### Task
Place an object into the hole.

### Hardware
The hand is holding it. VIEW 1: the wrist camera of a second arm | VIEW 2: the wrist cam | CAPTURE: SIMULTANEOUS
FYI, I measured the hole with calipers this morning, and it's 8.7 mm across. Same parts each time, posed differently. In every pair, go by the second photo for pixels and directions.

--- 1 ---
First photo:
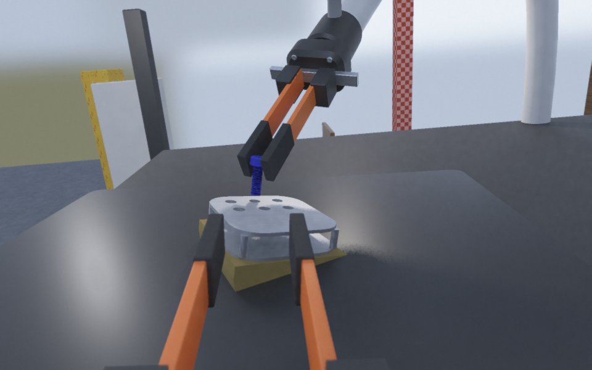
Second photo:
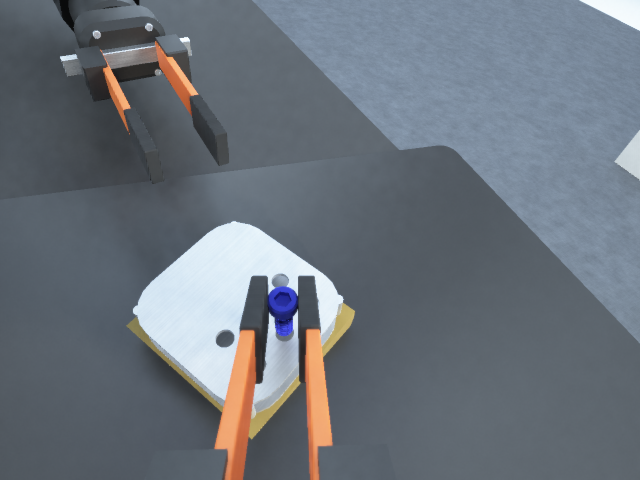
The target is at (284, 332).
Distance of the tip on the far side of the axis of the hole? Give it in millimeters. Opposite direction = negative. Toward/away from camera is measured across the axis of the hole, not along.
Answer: -0.1

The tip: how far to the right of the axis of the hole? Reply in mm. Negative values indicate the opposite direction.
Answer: -0.1

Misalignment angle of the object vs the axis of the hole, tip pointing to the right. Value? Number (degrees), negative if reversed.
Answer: 0

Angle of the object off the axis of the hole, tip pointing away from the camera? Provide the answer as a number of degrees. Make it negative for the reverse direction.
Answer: 0
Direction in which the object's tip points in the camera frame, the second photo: [-0.05, 0.56, 0.83]

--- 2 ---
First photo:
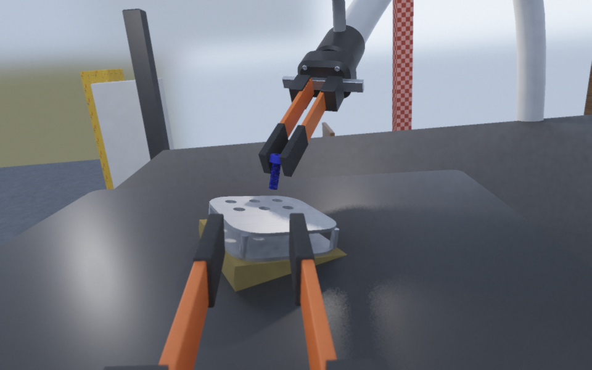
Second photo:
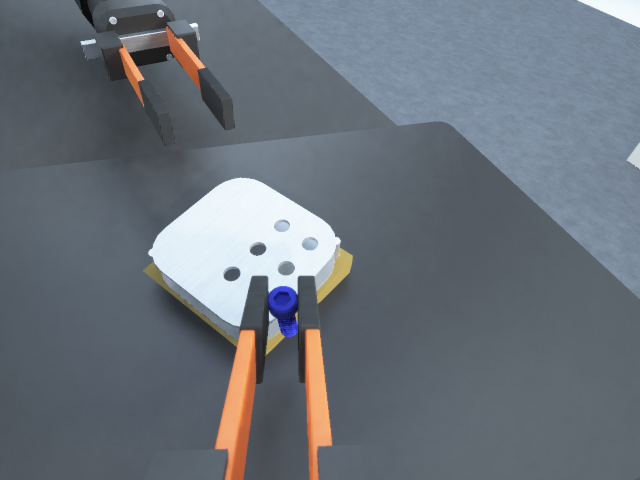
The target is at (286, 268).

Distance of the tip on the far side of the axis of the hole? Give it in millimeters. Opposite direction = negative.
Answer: -34.6

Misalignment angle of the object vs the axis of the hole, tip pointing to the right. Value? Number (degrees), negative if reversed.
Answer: 3
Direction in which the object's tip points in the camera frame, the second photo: [0.04, 0.58, 0.81]

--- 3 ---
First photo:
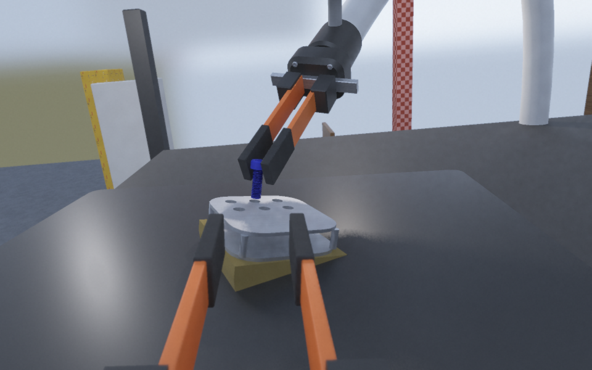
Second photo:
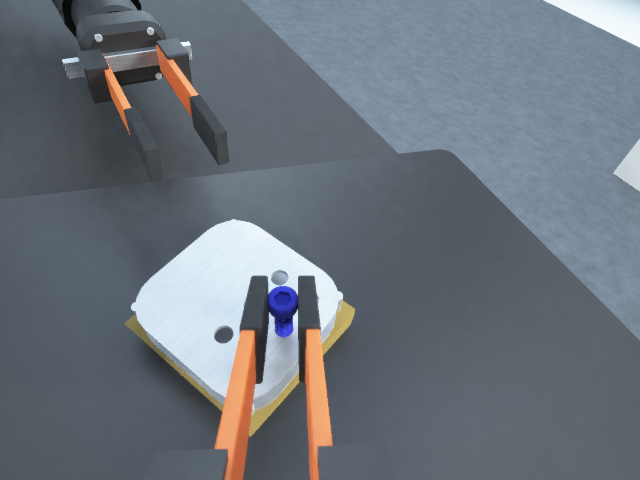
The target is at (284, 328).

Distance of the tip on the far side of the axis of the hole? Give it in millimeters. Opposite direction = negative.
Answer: -1.5

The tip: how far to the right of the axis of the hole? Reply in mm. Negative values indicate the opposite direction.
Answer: 0.0

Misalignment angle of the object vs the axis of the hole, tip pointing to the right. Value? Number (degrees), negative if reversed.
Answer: 0

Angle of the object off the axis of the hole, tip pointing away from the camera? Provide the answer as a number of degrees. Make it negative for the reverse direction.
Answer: 0
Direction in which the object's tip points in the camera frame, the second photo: [-0.05, 0.59, 0.81]

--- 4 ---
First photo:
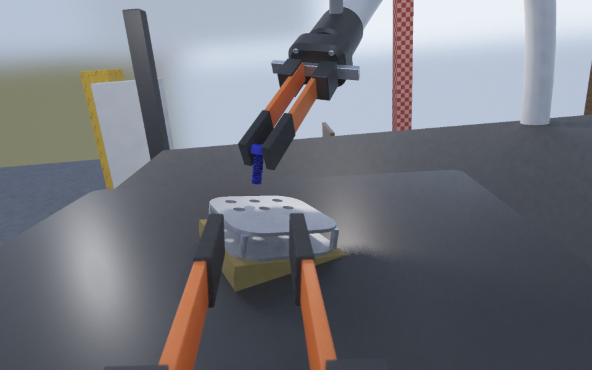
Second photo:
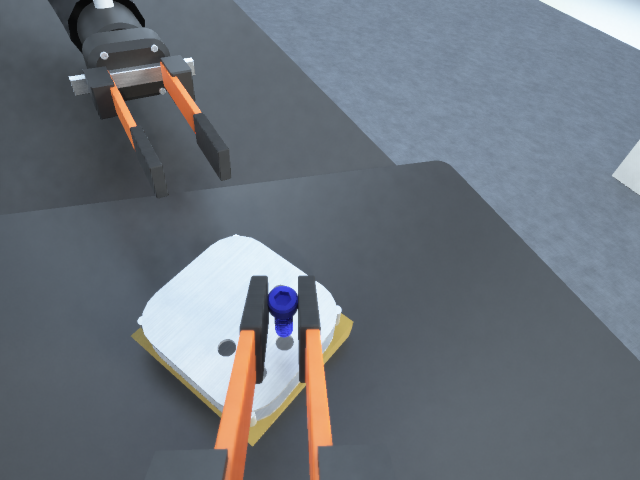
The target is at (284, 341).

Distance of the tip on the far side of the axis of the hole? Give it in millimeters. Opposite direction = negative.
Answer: 0.0

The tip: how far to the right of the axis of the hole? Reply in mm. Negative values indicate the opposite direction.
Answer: 0.0

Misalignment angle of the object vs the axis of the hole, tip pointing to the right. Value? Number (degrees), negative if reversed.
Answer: 0

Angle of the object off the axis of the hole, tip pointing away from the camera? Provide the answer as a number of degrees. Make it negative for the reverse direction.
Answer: 0
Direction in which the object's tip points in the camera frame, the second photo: [-0.05, 0.59, 0.81]

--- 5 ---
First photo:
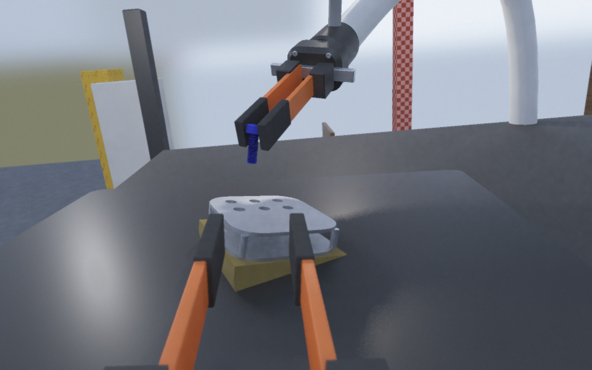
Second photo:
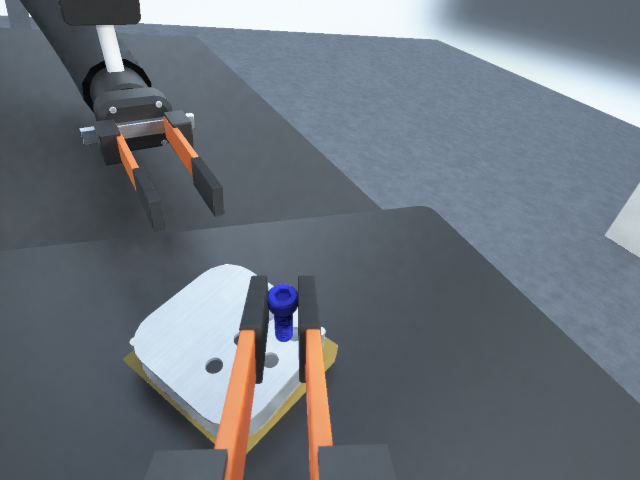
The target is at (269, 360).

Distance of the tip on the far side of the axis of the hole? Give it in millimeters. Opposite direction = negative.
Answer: -4.1

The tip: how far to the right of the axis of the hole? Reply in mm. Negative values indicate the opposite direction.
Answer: 7.1

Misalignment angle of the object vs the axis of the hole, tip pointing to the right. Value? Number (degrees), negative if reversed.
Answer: 0

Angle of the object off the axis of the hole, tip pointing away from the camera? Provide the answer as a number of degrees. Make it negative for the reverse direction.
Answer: 0
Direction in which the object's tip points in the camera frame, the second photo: [-0.04, 0.70, 0.71]
